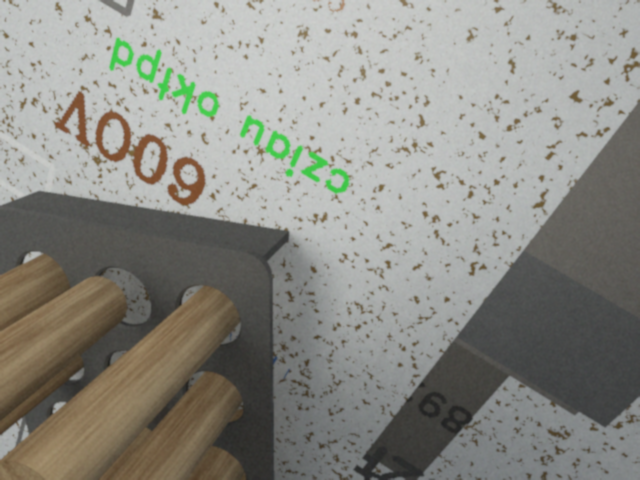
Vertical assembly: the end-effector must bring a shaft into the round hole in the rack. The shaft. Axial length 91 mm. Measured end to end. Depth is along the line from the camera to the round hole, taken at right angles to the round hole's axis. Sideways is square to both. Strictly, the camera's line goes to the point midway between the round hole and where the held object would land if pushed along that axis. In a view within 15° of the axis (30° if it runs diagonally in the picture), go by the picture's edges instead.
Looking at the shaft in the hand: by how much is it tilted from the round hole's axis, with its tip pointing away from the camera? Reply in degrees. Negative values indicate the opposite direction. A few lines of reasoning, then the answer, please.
If it were straight, the shaft would be seen about 50° from end-on
It's seen about 39° from end-on
Its tail end leans 50 - 39 = 11° nearer to the camera, so its tip points further from the camera
=> 11
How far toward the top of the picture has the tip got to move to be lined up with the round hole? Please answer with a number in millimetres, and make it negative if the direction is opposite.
-2.6
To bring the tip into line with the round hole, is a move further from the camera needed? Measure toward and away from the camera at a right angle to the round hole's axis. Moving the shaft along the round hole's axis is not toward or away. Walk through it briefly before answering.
Tip at (101, 302), round hole at (121, 298)
Gap along the axis ≈ 9.5 mm
Pushed straight in, it lands at (122, 287)
Its miss has a component of 7.8 px nearer to the camera
Scale that way ≈ 2.3 px/mm
Offset = 7.8 / 2.3 = 3.4 mm
=> yes
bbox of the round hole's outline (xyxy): [93, 269, 149, 327]
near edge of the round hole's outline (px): (140, 285)
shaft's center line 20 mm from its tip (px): (59, 332)
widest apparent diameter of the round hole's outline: 66 px
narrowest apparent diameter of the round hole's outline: 46 px
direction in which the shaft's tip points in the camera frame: [0.18, -0.28, 0.94]
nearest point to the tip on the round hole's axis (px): (100, 313)
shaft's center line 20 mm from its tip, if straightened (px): (50, 338)
